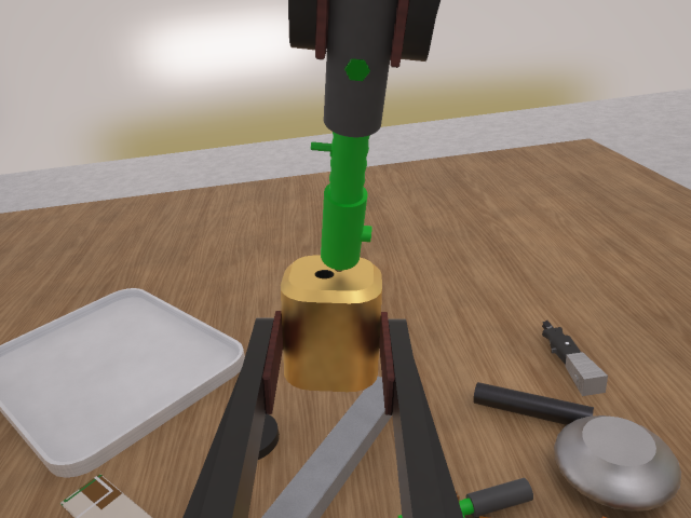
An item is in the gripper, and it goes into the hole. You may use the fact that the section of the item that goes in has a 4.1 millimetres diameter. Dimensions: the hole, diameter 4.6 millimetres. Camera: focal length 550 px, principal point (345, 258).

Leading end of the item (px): (338, 268)
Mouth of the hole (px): (324, 274)
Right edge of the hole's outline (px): (333, 274)
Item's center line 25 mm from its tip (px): (346, 191)
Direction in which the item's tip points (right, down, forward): [-0.07, 0.70, 0.71]
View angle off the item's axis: 43.6 deg
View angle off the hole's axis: 62.3 deg
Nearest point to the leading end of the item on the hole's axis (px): (324, 270)
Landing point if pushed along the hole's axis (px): (338, 272)
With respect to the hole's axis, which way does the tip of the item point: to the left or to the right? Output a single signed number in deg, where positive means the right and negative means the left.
-3.0
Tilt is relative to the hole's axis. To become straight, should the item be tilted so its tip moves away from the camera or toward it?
It should be tilted so its tip moves toward the camera.
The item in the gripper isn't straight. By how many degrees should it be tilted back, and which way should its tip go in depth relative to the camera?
19.4°, tip toward the camera
